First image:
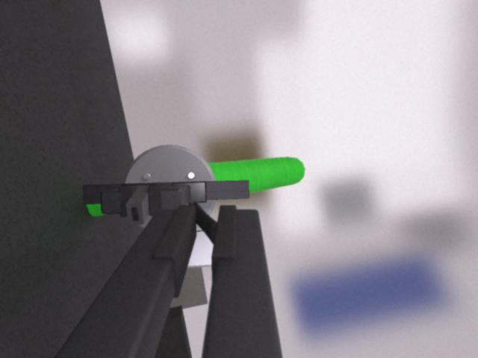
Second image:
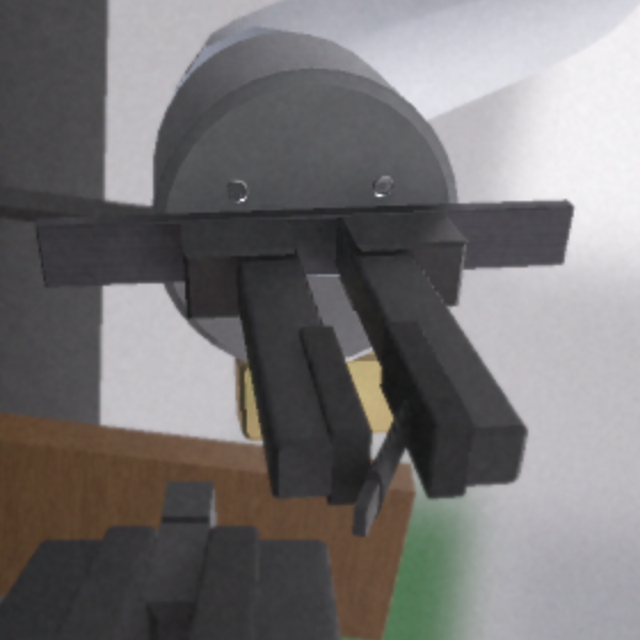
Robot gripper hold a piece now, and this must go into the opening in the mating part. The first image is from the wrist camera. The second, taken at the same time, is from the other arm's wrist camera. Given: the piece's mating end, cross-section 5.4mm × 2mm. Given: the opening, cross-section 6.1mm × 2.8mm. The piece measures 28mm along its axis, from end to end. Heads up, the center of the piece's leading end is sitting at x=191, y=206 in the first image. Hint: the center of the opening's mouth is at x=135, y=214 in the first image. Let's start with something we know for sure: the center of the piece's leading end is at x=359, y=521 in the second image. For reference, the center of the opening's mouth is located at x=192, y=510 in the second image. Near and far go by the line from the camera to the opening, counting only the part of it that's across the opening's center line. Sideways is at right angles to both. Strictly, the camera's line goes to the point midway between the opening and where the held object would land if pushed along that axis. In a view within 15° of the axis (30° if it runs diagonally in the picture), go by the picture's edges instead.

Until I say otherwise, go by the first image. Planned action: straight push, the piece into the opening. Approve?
No. Tilt the piece's tail end 18° left and 9° away from the camera, pivoting on its tip. Shift the piece 20.2 mm left and 11.2 mm away from the camera. Then guide it straight in.
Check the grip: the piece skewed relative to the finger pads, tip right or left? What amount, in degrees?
26° left
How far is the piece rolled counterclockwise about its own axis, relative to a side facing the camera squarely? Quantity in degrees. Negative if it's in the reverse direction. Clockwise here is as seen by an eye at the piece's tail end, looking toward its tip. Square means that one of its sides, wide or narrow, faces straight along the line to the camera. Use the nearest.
-35
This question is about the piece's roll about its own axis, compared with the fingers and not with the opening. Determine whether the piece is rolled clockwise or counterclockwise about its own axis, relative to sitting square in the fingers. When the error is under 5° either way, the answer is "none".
none
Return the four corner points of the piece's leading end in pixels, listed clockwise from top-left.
x=188, y=201, x=193, y=200, x=193, y=212, x=188, y=213
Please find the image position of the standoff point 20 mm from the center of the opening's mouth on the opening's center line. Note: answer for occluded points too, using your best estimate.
x=121, y=237
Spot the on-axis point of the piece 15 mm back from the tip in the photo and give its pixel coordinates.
x=202, y=220
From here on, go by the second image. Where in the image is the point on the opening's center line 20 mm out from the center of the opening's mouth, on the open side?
x=203, y=431
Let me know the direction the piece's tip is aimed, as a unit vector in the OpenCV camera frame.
[-0.34, 0.51, -0.79]
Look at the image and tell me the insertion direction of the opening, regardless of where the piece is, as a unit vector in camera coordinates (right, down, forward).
[0.00, 0.56, -0.83]
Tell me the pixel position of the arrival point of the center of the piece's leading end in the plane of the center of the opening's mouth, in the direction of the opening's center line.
x=360, y=525
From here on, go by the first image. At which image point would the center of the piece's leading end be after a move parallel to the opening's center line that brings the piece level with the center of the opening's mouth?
x=191, y=206
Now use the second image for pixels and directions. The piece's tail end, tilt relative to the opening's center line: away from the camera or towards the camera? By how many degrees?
1° away
